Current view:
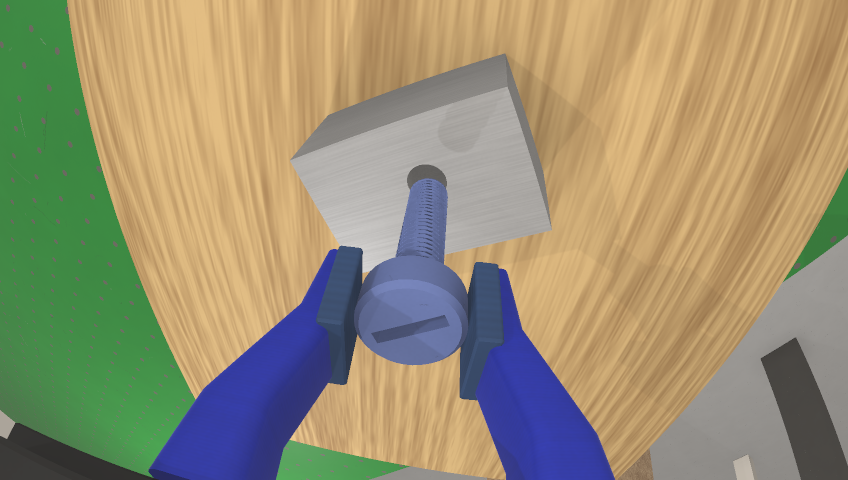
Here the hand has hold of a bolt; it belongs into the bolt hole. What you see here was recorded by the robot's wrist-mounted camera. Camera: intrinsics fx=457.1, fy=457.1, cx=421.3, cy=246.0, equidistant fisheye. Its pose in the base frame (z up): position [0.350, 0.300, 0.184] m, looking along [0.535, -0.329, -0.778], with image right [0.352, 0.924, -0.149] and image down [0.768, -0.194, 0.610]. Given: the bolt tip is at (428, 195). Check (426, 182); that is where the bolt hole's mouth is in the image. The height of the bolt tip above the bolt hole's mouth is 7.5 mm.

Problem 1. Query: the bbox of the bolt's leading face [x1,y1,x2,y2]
[410, 177, 447, 211]
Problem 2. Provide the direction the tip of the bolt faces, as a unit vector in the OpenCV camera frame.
[0.07, -0.53, 0.84]
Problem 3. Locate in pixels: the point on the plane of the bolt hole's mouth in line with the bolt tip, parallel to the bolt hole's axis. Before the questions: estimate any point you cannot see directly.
(432, 183)
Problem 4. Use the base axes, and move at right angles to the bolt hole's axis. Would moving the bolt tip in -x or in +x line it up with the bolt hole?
-x
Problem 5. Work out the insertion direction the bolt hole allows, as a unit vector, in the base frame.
[0.00, 0.00, -1.00]
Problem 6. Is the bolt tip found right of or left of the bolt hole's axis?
right
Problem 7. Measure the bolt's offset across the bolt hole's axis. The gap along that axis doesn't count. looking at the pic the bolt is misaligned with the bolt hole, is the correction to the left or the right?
to the left
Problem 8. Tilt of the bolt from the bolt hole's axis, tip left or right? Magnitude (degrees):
left, 3°
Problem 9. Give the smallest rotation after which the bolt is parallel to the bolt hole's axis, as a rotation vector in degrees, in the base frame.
[6, 4, 0]
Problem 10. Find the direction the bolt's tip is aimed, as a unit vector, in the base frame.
[0.07, -0.11, -0.99]
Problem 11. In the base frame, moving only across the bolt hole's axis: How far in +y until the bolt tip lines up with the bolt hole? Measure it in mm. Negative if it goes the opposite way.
-1.5
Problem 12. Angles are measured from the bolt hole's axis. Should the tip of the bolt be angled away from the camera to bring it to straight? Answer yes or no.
no
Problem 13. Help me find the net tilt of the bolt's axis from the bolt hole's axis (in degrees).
7°
